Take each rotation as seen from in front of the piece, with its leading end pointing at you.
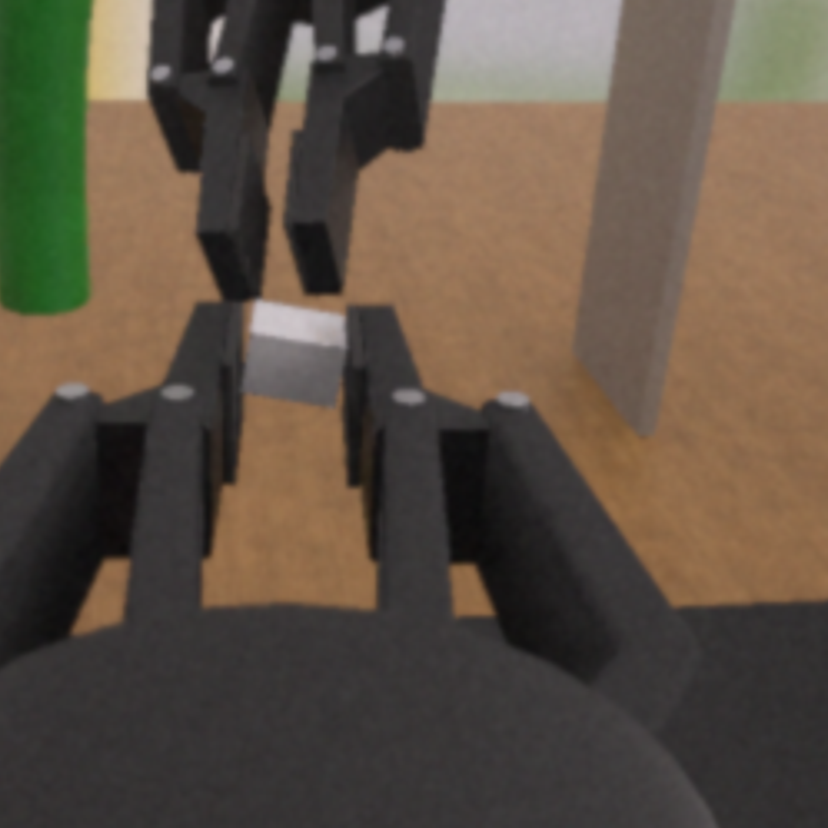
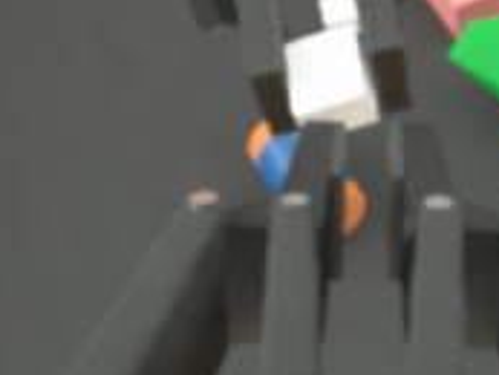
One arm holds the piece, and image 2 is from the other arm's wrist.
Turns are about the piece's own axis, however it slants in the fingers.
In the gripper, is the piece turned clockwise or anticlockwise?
Anticlockwise

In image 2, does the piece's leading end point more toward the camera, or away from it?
Toward

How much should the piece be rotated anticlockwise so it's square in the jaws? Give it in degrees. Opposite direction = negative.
-9
